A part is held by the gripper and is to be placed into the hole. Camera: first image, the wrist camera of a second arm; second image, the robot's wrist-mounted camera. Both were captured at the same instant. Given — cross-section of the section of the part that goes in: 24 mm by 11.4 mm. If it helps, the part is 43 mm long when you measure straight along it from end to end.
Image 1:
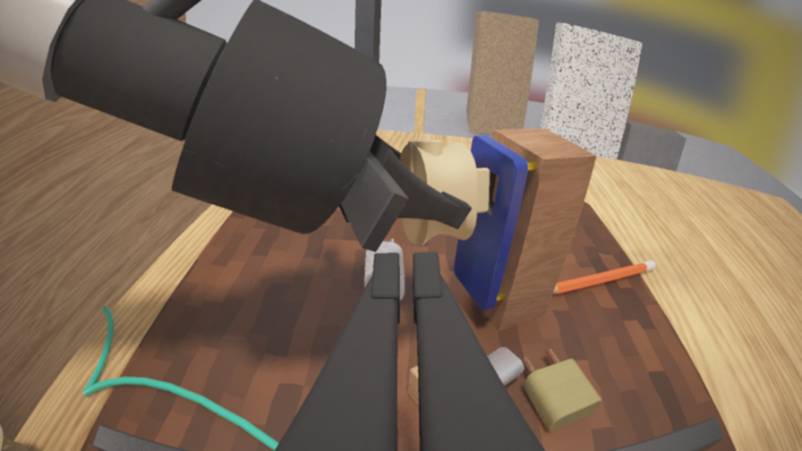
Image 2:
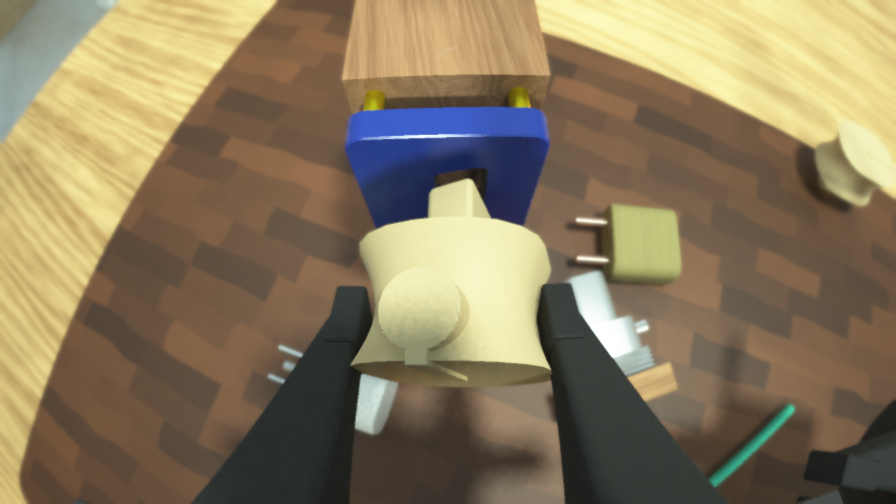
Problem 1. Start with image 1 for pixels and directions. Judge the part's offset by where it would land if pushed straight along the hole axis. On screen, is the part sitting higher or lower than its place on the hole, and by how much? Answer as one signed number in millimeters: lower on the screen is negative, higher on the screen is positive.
+2 mm

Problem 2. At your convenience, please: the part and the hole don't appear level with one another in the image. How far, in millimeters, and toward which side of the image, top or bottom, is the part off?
Toward the top, 2 mm

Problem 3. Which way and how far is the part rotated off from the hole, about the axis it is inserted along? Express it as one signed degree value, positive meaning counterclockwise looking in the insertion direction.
+16°

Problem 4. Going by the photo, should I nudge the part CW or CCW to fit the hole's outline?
Nudge it 16° CW.

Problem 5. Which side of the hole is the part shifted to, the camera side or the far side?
The camera side, 1 mm.

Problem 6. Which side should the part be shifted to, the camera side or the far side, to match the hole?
The far side, 1 mm.

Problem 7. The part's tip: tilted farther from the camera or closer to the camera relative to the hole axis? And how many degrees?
1° closer

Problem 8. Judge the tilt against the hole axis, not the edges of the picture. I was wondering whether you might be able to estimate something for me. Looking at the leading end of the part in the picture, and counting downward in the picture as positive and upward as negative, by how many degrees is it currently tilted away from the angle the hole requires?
+2°

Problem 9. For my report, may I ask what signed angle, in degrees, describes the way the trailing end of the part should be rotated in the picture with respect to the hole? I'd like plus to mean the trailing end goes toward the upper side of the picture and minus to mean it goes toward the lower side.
-2°
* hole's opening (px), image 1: (489,191)
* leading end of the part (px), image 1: (483,188)
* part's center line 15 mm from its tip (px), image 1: (459,190)
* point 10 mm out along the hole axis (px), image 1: (474,193)
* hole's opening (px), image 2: (460,193)
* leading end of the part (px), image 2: (461,204)
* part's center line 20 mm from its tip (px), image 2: (460,281)
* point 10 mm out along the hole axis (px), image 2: (461,229)
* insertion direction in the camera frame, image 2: [-0.01, -0.94, 0.35]
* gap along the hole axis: 4 mm
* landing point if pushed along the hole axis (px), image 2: (460,188)
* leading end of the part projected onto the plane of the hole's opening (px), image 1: (490,187)

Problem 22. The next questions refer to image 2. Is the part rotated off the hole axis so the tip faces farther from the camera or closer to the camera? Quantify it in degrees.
1° farther

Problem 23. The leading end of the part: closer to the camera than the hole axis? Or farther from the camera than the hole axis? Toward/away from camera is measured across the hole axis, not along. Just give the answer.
closer

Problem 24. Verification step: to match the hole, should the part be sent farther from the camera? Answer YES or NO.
YES
